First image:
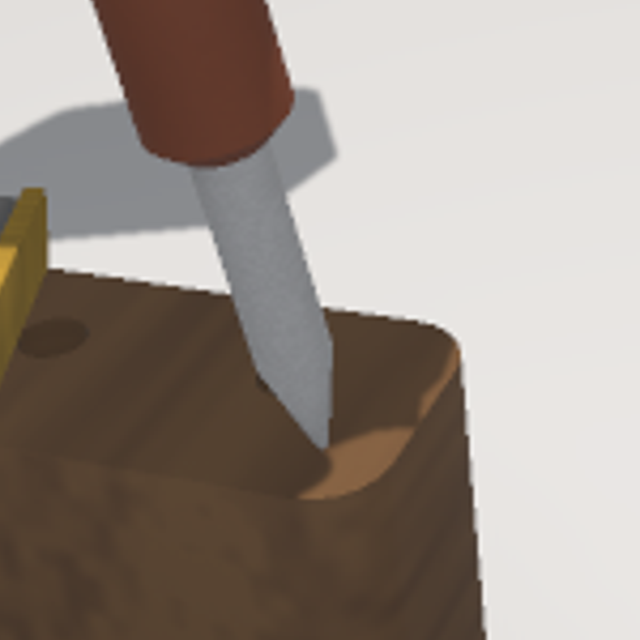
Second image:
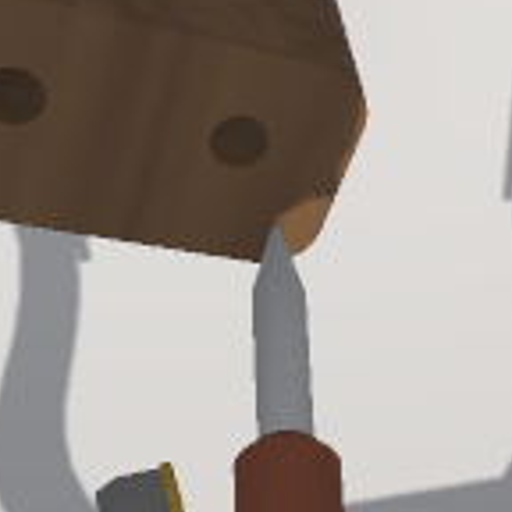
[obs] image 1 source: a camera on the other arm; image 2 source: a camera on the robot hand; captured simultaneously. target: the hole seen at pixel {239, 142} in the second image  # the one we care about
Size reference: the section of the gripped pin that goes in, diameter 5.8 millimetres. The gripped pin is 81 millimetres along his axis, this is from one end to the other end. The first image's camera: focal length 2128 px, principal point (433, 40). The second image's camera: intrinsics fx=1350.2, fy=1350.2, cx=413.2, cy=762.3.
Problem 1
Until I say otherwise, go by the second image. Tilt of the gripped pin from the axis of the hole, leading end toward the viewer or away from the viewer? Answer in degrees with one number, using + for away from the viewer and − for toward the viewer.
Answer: -5

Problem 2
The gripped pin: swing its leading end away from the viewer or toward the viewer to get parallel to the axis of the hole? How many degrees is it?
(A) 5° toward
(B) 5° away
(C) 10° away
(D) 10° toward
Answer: B

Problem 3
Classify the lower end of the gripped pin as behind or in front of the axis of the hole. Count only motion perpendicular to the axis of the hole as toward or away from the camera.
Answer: Behind

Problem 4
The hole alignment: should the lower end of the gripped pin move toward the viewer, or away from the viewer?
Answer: Toward

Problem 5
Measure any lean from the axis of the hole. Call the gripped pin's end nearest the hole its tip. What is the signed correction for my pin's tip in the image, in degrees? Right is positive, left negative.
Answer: -9°

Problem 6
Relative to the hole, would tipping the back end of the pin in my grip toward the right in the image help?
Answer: Yes
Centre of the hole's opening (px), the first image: (294, 375)
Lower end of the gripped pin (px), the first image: (322, 445)
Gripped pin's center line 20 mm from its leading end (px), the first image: (253, 231)
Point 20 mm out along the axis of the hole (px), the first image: (266, 152)
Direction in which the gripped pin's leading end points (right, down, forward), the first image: [0.22, 0.85, 0.49]
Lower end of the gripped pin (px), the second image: (275, 229)
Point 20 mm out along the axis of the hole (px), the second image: (273, 287)
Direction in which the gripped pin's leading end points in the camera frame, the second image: [-0.08, -0.94, 0.33]
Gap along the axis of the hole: 1 mm
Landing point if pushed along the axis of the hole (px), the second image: (274, 223)
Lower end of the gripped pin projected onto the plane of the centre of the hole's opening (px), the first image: (323, 454)
